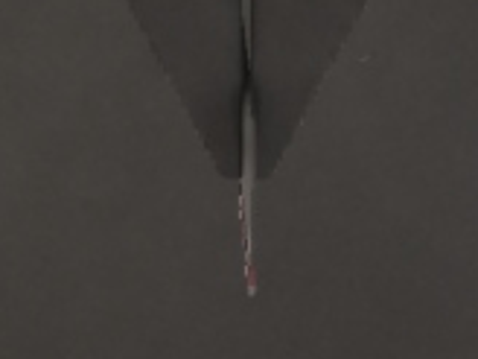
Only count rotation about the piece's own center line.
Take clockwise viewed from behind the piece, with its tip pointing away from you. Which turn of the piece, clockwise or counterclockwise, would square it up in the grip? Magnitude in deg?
Clockwise, 5 degrees
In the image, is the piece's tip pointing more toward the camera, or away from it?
Away
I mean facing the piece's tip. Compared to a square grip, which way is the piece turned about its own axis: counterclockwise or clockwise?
Clockwise
